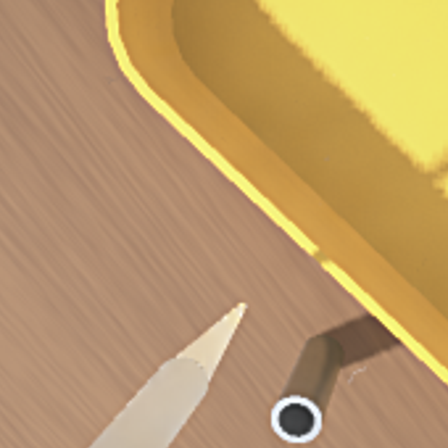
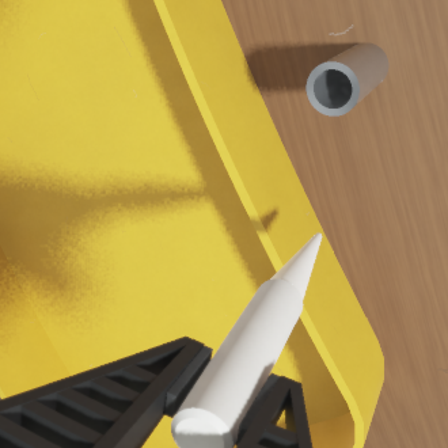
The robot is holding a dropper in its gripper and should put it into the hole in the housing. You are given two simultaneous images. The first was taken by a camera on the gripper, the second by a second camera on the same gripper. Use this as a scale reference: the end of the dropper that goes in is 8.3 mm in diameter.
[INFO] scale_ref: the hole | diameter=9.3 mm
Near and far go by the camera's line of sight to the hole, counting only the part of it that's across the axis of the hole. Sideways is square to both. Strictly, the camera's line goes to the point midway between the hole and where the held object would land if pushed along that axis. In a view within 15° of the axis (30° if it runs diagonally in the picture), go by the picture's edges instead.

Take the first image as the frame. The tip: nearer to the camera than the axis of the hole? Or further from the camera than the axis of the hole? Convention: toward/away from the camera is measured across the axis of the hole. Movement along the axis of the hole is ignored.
Nearer
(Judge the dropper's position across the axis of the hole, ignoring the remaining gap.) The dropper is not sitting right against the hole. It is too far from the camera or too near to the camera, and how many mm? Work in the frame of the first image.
Too near to the camera, by 24 mm.
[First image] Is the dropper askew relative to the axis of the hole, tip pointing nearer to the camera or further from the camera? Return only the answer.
Nearer
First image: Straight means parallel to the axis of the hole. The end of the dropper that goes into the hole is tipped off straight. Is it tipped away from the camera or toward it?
toward
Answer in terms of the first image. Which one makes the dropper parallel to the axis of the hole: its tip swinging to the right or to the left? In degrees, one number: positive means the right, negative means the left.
-1
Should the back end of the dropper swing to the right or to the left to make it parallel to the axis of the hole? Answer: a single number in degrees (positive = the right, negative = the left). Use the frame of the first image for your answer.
1
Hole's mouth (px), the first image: (296, 420)
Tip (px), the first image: (243, 306)
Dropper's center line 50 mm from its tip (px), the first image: (153, 418)
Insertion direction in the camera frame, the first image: [0.04, -0.26, 0.97]
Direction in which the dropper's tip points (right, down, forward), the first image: [0.07, -0.28, 0.96]
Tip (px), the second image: (318, 236)
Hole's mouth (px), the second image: (332, 89)
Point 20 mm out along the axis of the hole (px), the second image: (309, 105)
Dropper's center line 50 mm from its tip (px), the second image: (260, 332)
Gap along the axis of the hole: 7 mm
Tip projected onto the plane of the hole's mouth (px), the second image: (325, 226)
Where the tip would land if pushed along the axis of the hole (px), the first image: (250, 296)
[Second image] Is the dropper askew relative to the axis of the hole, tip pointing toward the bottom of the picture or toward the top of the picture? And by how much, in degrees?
Down, 1°
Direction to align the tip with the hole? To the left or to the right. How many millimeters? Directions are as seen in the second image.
Right, 4 mm
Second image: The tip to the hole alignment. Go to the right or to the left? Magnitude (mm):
Right, 4 mm
